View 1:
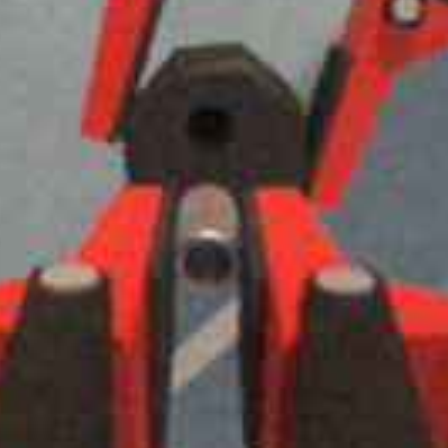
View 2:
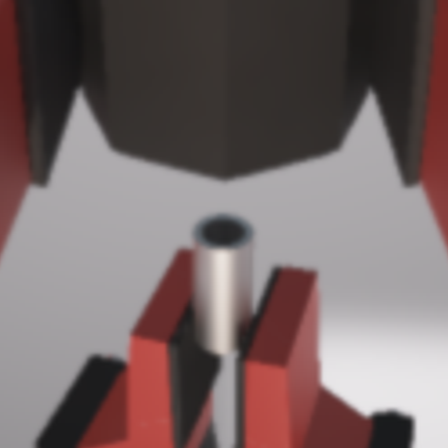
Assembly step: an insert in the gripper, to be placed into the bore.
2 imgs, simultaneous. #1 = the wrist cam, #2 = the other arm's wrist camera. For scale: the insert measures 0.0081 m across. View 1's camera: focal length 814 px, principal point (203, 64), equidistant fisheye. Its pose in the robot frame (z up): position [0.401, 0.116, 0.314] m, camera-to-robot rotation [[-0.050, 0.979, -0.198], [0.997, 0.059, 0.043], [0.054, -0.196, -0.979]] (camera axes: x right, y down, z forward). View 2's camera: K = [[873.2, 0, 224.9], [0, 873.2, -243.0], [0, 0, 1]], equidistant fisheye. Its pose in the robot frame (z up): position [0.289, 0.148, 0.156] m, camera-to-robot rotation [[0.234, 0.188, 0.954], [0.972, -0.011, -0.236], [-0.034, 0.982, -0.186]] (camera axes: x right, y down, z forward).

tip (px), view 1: (208, 212)
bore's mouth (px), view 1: (210, 129)
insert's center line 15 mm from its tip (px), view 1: (207, 249)
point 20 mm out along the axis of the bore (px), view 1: (210, 159)
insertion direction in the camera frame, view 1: [0.01, -0.13, 0.99]
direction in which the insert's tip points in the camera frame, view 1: [0.01, -0.13, 0.99]
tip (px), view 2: (223, 231)
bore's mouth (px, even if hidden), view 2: (205, 125)
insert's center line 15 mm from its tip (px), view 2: (223, 309)
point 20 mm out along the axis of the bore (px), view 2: (207, 256)
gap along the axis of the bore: 21.8 mm
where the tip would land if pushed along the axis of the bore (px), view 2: (222, 94)
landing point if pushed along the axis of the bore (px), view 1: (208, 172)
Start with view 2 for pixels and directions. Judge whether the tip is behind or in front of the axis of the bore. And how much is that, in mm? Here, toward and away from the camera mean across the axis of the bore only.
7.1 mm behind
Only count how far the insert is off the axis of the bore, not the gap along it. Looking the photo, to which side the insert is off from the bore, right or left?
Right
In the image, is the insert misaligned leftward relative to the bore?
No
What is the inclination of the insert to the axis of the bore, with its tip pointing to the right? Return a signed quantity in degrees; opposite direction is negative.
0
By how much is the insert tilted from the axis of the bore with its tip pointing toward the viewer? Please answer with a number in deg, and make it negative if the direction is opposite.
0
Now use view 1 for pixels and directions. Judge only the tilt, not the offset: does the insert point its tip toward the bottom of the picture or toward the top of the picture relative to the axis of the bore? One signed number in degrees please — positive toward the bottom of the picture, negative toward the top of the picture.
0
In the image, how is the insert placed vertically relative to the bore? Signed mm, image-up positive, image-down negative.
-7.4 mm
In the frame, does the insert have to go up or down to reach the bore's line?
It has to go up in the frame.
